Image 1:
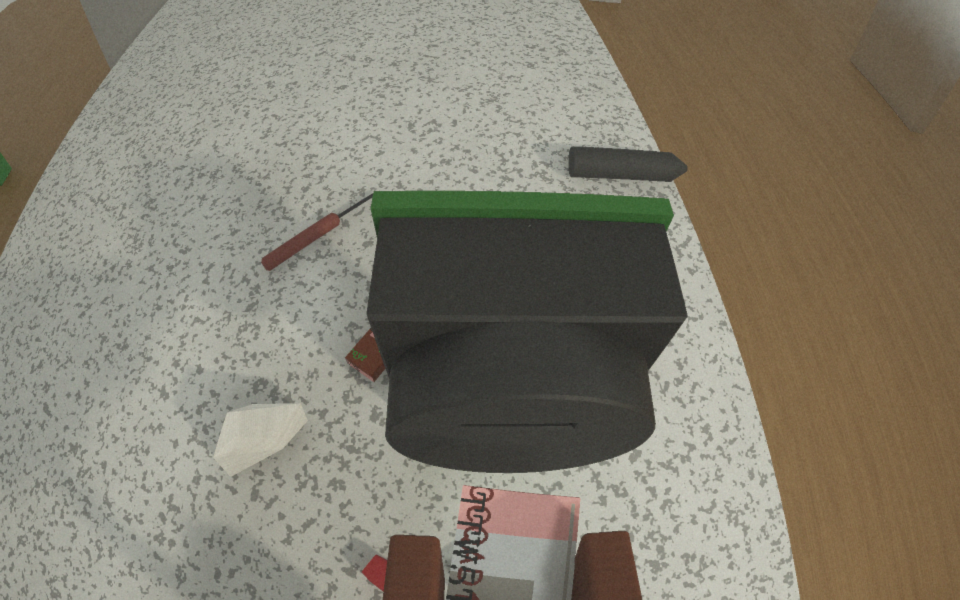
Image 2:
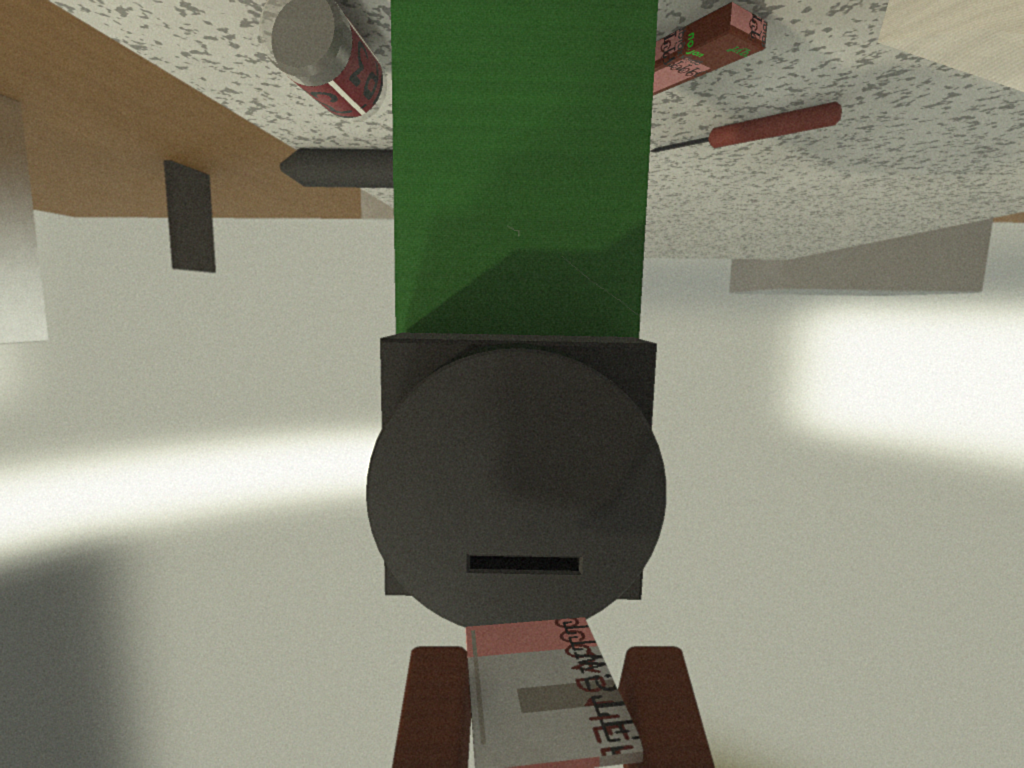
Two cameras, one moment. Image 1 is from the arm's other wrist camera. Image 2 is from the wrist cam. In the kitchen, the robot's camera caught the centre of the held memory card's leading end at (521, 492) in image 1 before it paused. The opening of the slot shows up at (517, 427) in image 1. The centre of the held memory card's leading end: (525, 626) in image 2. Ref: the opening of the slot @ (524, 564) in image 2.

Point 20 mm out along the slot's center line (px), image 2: (527, 617)
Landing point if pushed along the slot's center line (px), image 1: (519, 420)
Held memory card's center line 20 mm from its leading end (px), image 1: (510, 588)
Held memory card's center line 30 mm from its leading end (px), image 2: (559, 753)

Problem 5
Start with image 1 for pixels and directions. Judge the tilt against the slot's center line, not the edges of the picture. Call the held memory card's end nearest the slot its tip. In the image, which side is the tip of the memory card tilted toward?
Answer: Right

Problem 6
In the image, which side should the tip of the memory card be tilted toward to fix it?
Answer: Left
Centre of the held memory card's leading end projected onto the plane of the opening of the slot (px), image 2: (524, 584)
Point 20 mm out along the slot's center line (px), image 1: (519, 515)

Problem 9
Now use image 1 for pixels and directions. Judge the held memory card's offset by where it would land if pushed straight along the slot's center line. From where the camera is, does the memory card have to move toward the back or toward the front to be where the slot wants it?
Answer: back

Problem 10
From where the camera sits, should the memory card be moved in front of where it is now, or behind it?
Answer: behind
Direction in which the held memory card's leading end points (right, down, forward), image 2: [-0.13, -0.14, 0.98]
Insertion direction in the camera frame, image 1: [0.00, -0.85, 0.53]
